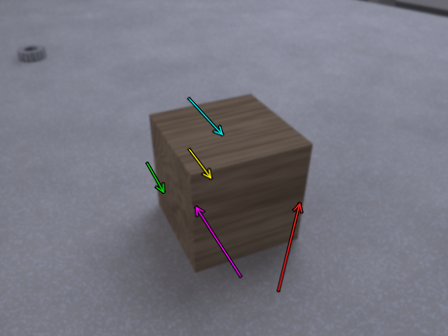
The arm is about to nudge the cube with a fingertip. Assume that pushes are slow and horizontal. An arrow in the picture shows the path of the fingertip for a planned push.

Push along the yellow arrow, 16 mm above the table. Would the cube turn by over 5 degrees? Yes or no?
No
